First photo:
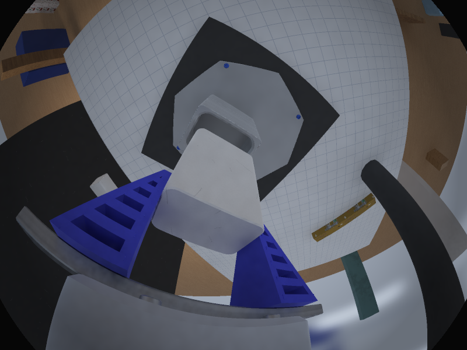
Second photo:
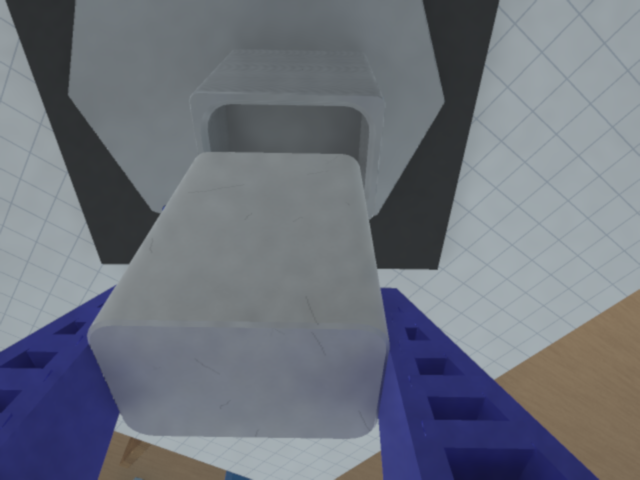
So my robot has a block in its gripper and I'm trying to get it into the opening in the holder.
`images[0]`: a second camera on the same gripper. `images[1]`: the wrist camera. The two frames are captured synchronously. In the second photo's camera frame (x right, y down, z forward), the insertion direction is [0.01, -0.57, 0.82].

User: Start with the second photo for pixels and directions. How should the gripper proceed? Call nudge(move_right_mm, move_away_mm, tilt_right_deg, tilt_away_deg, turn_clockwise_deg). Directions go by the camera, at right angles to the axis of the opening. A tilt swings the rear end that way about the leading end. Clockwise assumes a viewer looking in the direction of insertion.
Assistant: nudge(1.2, -1.0, 0, 0, 0)

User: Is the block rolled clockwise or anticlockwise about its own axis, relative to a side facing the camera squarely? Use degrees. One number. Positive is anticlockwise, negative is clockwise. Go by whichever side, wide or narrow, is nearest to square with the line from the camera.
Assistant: 11
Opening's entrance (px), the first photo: [218, 143]
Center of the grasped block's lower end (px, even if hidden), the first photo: [217, 158]
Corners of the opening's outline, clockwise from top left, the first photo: [202, 109], [256, 142], [232, 172], [182, 145]
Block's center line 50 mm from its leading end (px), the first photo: [209, 206]
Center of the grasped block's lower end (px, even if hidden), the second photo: [278, 201]
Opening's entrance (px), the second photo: [289, 162]
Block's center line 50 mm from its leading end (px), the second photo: [256, 325]
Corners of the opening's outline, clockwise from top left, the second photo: [202, 105], [372, 108], [363, 211], [217, 209]
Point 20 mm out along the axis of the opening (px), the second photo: [284, 189]
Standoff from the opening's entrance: 26.1 mm
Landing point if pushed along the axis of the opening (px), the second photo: [285, 164]
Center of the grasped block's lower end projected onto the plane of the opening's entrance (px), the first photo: [220, 143]
